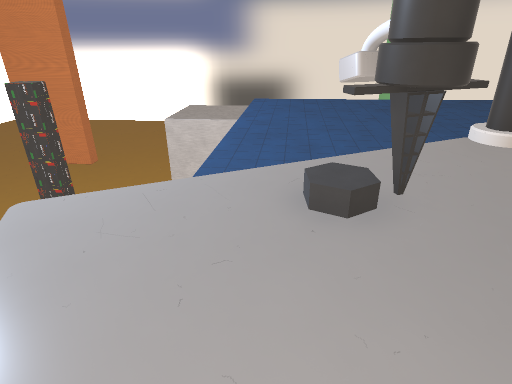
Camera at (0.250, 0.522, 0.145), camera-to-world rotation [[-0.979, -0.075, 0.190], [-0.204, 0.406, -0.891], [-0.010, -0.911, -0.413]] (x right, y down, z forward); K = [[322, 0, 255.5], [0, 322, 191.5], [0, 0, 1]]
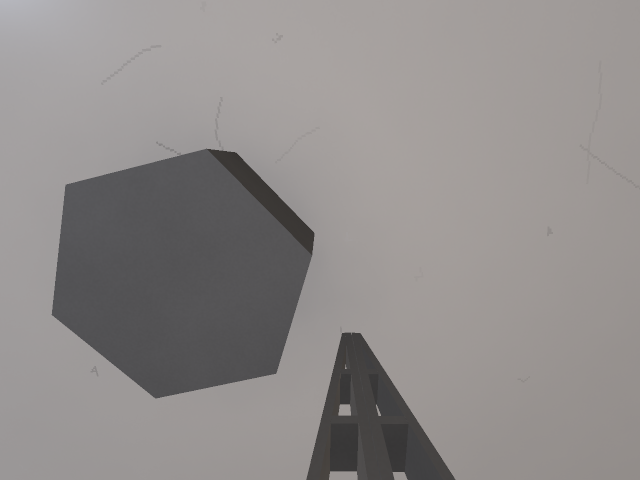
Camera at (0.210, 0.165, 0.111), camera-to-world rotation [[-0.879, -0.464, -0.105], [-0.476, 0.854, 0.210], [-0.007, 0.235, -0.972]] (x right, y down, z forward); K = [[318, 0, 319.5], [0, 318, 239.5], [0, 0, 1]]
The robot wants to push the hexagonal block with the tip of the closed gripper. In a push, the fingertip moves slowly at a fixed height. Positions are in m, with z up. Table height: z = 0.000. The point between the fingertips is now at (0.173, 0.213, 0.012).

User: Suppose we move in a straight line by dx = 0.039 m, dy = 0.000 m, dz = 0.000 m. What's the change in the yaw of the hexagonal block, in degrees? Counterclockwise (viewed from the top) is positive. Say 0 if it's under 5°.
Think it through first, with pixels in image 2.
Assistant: The push goes from (351, 340) to (248, 290).
In image 2, it goes mostly left.
The center of mass is at (197, 269).
The push's line passes through the center of mass.
Pushing left, through the center of mass, slides it with almost no turn.
Answer: 0

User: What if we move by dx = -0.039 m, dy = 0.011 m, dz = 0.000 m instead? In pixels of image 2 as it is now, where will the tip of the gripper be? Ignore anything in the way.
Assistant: (428, 410)

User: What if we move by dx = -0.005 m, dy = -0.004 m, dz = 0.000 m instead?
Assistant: (370, 337)

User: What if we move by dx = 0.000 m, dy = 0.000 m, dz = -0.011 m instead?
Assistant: (348, 324)
